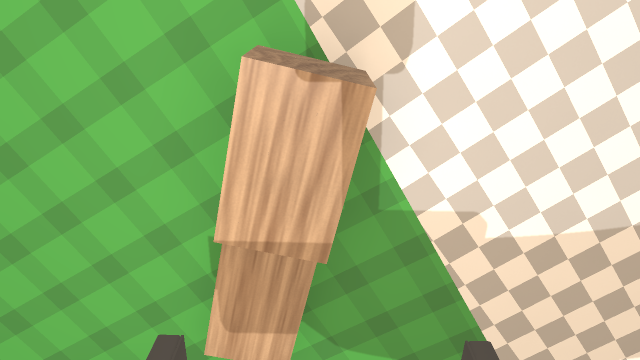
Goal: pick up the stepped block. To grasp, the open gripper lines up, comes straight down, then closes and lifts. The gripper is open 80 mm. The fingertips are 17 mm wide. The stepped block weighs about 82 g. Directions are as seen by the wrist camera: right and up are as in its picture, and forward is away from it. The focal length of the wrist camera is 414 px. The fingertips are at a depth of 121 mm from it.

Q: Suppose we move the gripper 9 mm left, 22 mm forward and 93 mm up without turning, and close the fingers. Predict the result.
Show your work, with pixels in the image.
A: Open fingertips: [182, 59] and [413, 65]
Their height above the table: 17 mm
Way in: clear.
The fingers overlap it by 18 mm from their tips.
Width at the pads: 43 mm
Once gripped, the pads press on it about 5° from head-on.
Weight: about 82 g
Center of mass: [282, 196], 52 mm horizontally from the middle of where it's gripped
The pads can hold that.
Answer: It's held firmly, and lifts cleanly.

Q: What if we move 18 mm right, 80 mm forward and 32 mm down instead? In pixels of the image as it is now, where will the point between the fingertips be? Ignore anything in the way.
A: [359, 353]

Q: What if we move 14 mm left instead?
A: [275, 359]
